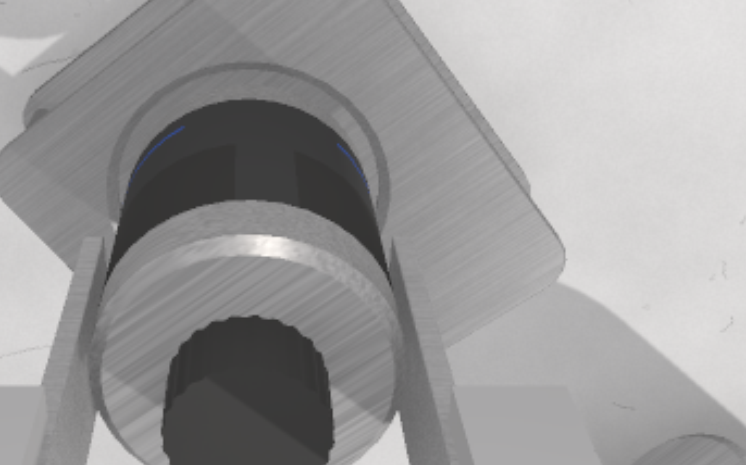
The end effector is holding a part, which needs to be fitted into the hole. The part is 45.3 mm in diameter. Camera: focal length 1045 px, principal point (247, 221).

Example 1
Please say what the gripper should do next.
It's lined up and straight, so slide it straight in.
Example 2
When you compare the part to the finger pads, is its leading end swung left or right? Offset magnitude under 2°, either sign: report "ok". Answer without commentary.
ok
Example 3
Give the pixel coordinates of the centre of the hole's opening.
(248, 197)
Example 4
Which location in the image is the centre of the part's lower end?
(247, 192)
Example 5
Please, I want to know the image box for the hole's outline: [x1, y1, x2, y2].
[117, 72, 379, 308]
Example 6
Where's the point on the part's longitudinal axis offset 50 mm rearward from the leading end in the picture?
(247, 338)
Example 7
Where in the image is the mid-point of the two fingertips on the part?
(247, 289)
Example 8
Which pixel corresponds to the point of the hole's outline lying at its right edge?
(379, 199)
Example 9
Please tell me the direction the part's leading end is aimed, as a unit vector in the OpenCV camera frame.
[0.00, -0.46, 0.89]
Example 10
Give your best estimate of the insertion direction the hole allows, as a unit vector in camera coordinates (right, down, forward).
[0.01, -0.46, 0.89]
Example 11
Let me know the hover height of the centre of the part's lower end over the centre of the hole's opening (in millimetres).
1.2 mm
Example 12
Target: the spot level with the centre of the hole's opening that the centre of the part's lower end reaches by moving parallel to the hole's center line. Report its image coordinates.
(247, 190)
